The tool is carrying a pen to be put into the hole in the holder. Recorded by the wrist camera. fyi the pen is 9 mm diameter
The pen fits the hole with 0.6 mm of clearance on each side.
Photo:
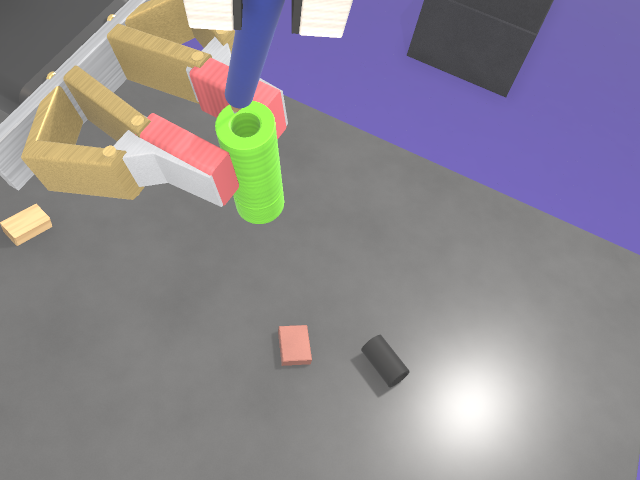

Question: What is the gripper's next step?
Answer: Tilt the pen's rear end 8° left and 22° to the far side, pivoting on its leading end. Move the pen 0.003 m right and 0.005 m to the near side. Then slide it straight in.
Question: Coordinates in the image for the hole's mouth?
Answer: (245, 123)
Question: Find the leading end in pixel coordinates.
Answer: (234, 112)
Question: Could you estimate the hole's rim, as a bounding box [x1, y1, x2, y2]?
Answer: [230, 111, 260, 136]
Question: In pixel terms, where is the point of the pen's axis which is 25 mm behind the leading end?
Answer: (240, 89)
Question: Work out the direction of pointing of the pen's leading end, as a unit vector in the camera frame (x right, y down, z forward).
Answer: [-0.20, 0.08, 0.98]
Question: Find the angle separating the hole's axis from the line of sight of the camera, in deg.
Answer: 36
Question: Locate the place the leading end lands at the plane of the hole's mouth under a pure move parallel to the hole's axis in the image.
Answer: (234, 112)
